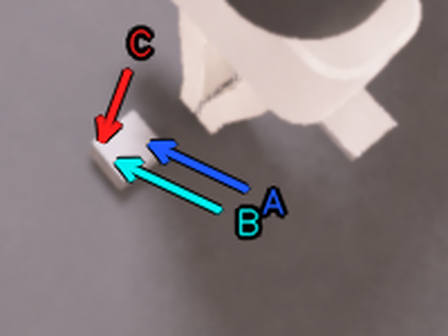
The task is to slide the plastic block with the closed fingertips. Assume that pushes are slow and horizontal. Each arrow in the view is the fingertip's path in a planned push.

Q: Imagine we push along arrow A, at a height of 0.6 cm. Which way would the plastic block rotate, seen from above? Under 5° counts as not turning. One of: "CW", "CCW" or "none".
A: CCW
